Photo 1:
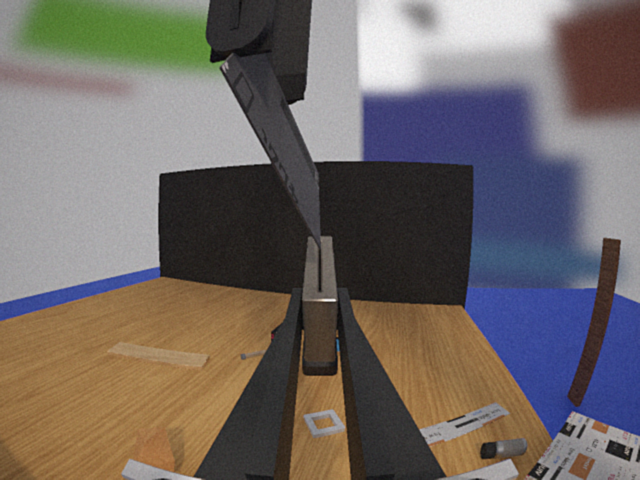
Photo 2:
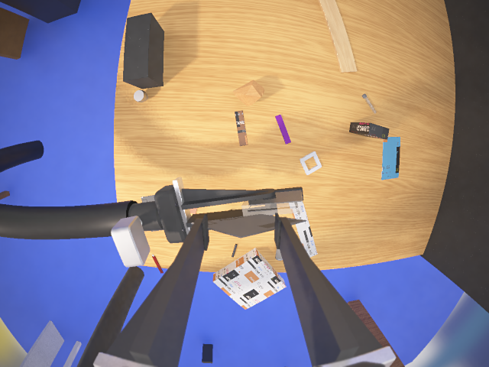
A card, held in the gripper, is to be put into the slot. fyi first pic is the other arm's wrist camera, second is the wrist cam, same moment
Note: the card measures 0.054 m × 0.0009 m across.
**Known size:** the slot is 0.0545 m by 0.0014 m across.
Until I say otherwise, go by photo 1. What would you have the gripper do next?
Swing the card's rear end 18 degrees right and 29 degrees farther from the camera, pivoting on its tip. Turn it 3 degrees counterclockwise, as seen from its rear end. Move the card 1 mm right and 13 mm closer to the camera. Then slide it straight in.
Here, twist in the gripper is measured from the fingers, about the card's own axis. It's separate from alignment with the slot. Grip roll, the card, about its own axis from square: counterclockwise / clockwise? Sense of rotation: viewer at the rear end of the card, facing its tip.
Clockwise
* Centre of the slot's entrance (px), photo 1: [319, 261]
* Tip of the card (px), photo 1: [318, 206]
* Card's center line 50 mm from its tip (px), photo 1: [279, 124]
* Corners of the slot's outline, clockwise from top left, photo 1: [318, 240], [321, 240], [321, 290], [318, 290]
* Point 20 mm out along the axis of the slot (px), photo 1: [319, 223]
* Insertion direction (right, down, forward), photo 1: [0.00, 0.92, 0.39]
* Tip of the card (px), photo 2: [282, 217]
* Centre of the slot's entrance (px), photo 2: [271, 209]
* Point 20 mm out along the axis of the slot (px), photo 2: [269, 217]
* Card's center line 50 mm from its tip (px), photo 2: [247, 223]
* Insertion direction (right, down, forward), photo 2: [0.22, -0.28, 0.93]
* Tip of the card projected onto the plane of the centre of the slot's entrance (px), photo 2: [283, 207]
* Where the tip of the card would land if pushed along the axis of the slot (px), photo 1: [318, 250]
